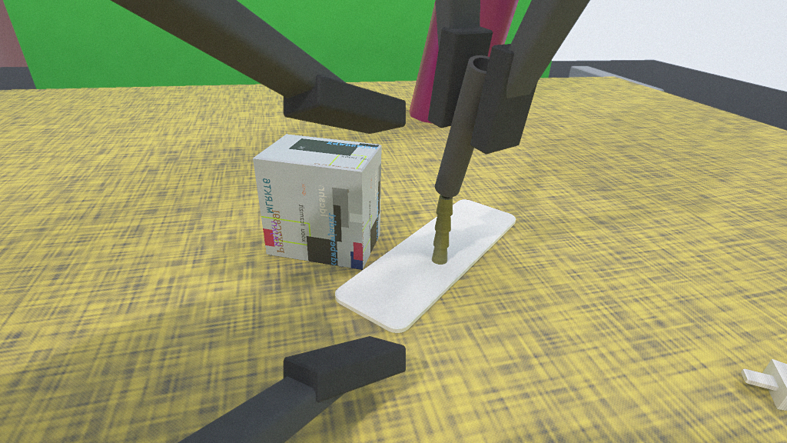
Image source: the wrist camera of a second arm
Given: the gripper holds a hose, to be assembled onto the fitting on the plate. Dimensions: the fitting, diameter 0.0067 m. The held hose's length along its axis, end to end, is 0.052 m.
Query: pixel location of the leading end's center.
[447, 188]

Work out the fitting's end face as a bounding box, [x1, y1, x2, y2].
[439, 193, 452, 199]

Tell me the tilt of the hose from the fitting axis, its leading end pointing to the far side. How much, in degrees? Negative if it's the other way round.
20.0

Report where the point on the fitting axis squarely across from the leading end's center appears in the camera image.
[446, 188]

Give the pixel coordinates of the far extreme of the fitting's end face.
[446, 193]

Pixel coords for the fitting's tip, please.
[446, 196]

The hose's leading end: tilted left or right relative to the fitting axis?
Left

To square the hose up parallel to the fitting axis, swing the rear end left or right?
Left

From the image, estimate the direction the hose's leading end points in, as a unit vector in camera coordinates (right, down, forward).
[-0.12, 0.62, 0.77]

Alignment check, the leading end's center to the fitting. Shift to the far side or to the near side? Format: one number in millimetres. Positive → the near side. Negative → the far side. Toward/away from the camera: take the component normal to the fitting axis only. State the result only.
0.0

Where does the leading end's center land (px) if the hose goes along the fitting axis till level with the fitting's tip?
[446, 196]
